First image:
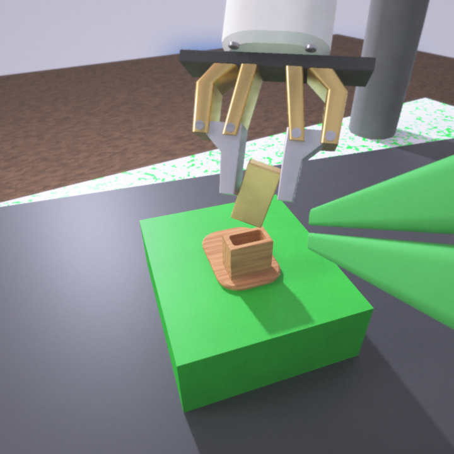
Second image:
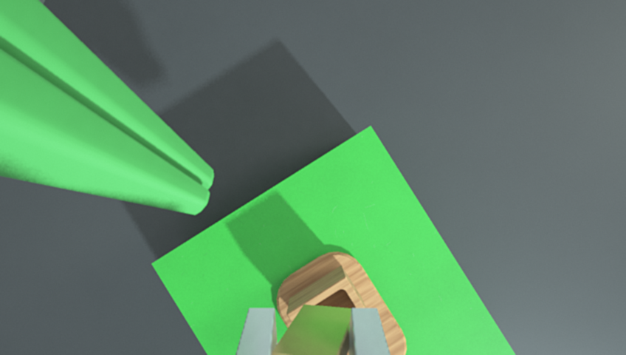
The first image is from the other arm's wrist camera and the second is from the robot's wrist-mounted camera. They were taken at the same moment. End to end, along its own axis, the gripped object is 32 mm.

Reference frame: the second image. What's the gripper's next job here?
Tilt the gripped object's tail end 15° to the right and 6° nearer to the camera, pivoting on its tip. Turn it 32° anticlockwise, as seen from its tail end. Shift the gripped object 3.0 mm further from the camera. Then guide it straight in.
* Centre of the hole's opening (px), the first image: (247, 237)
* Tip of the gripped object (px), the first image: (246, 220)
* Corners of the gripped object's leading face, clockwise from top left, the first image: (233, 213), (261, 222), (259, 227), (231, 217)
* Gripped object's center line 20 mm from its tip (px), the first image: (258, 187)
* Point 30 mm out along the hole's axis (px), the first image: (249, 190)
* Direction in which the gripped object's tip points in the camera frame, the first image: [-0.27, 0.82, 0.51]
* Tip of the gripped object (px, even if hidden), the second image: (329, 316)
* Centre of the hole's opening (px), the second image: (327, 313)
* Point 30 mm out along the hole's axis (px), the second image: (330, 345)
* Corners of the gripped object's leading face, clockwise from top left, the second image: (305, 305), (353, 309), (353, 327), (306, 322)
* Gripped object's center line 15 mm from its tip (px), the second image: (318, 338)
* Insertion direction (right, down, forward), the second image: [0.00, 0.02, 1.00]
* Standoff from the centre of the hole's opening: 13.6 mm
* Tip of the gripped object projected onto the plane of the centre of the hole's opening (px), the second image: (327, 304)
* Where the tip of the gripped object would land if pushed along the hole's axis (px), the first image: (246, 240)
